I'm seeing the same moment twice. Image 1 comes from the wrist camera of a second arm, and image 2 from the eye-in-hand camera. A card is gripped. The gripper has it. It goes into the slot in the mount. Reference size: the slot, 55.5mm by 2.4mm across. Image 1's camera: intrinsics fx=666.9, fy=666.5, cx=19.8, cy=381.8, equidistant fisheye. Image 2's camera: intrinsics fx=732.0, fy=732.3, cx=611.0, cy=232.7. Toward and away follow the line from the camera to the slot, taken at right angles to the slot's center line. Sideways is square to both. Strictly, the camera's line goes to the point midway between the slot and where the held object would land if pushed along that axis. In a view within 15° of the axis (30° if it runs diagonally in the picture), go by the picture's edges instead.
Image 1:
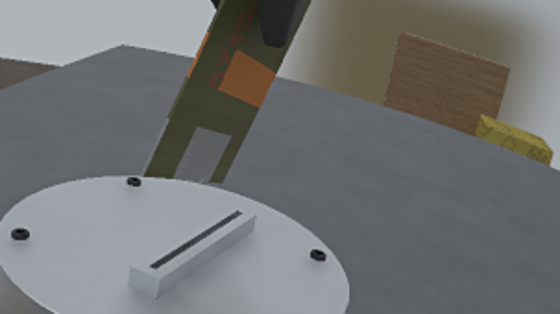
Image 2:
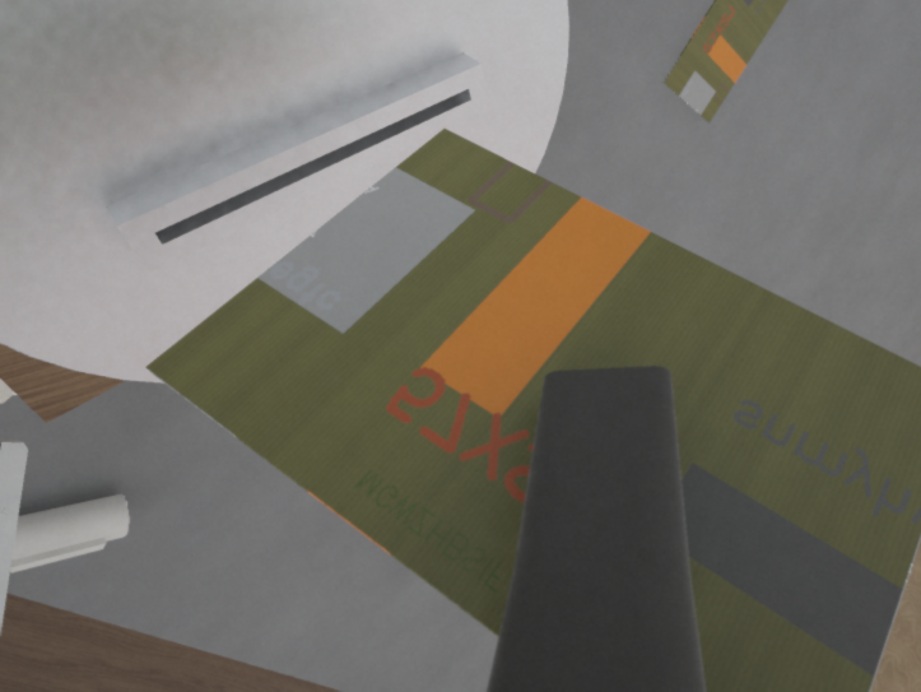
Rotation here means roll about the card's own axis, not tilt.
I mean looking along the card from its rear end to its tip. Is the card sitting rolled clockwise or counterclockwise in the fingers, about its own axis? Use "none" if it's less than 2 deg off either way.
none
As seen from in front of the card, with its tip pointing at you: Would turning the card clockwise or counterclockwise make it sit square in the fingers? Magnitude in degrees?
counterclockwise, 2 deg
